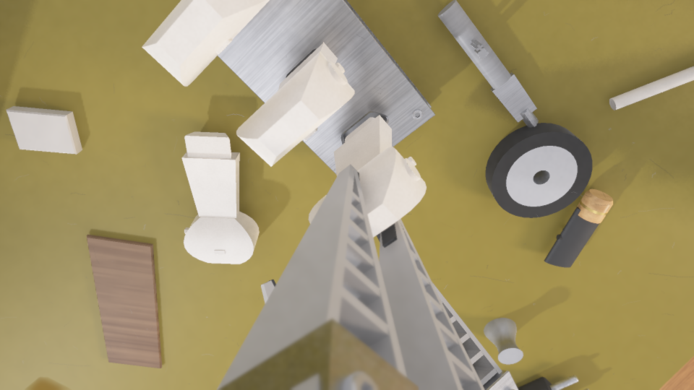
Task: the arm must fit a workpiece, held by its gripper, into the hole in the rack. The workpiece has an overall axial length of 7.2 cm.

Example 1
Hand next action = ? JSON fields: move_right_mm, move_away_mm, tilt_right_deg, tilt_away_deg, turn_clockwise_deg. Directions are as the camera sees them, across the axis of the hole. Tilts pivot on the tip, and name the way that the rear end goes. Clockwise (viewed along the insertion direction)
{"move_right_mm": 0.3, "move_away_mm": -0.1, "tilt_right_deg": 0, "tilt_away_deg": 0, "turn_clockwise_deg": 0}
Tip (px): (361, 131)
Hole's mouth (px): (362, 130)
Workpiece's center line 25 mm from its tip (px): (363, 156)
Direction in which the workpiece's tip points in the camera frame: [0.01, -0.52, 0.86]
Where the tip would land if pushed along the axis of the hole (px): (361, 131)
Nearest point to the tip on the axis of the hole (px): (362, 130)
